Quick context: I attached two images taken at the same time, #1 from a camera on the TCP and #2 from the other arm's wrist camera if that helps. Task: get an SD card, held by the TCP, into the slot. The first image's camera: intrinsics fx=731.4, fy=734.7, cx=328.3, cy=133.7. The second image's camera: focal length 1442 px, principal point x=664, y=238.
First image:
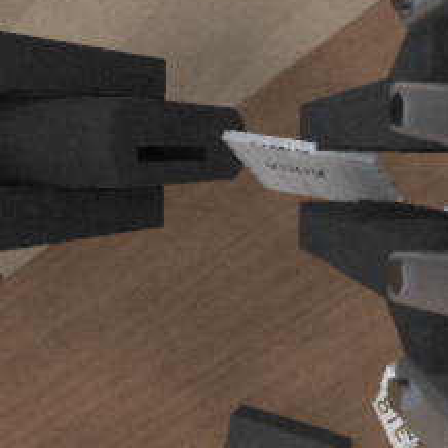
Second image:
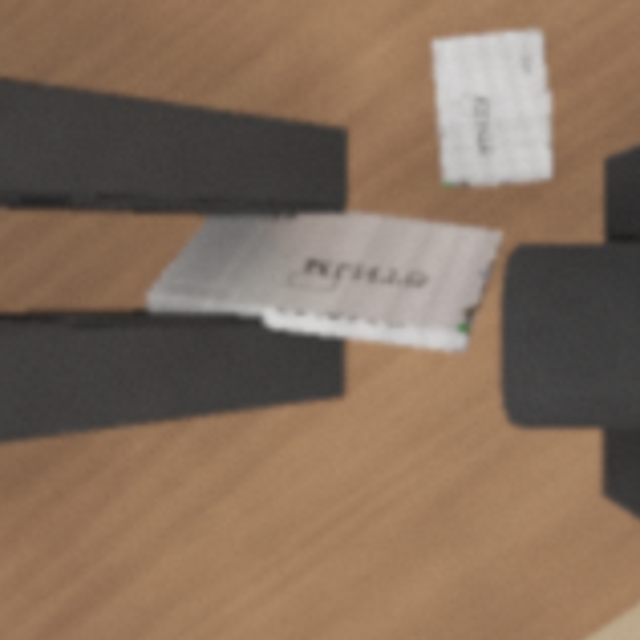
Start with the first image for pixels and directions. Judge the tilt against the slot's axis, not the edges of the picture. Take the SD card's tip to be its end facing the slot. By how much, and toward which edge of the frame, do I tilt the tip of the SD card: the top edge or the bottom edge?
7° toward the bottom edge

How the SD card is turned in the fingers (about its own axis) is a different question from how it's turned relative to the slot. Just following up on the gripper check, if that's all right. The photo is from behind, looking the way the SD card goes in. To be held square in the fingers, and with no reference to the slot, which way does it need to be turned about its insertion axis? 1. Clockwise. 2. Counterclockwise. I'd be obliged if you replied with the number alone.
2

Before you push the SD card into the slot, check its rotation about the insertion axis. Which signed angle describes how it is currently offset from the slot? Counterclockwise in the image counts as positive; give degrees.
-26°

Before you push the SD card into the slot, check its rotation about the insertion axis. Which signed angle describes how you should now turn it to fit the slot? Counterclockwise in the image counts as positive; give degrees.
+26°

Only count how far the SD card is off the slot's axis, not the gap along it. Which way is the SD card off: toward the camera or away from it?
Away from the camera, 15.6 mm.

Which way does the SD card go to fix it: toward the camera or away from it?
Toward the camera, 15.6 mm.

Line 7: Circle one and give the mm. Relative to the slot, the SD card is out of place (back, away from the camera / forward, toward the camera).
Back, away from the camera, 15.6 mm

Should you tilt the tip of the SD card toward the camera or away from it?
toward

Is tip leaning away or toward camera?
away

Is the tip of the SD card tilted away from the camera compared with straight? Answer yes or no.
yes

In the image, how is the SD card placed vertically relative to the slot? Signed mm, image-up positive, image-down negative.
-1.2 mm
